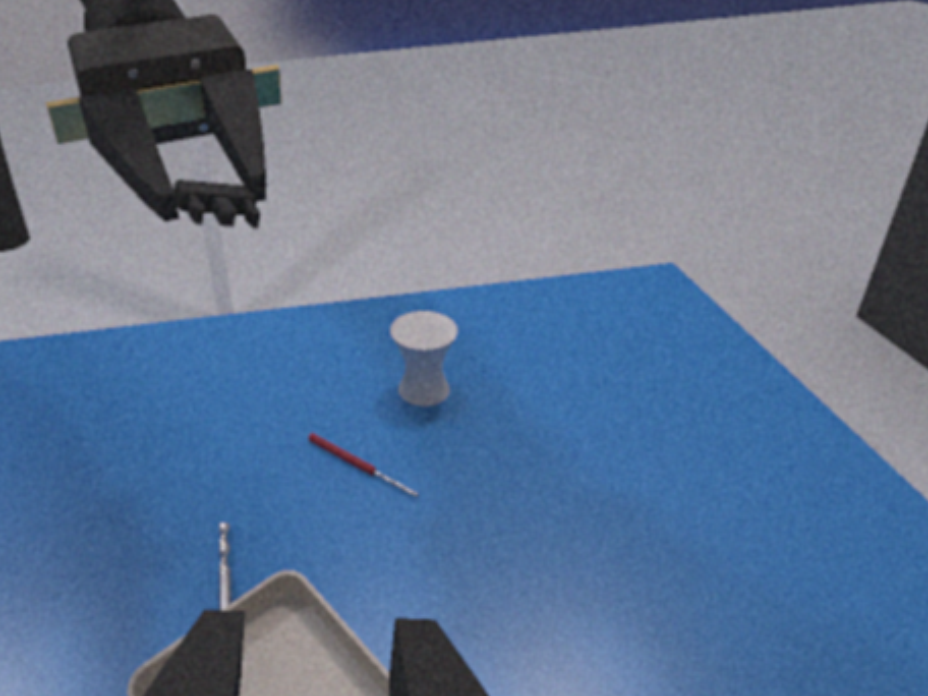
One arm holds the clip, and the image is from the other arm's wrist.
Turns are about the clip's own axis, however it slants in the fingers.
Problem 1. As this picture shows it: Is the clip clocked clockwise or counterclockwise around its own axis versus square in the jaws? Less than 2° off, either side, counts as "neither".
clockwise
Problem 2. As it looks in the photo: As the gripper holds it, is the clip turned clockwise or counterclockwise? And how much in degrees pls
17° clockwise
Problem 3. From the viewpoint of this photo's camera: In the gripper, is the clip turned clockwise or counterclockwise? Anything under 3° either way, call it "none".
clockwise
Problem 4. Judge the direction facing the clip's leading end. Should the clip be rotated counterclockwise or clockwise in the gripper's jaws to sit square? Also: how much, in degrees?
17° counterclockwise
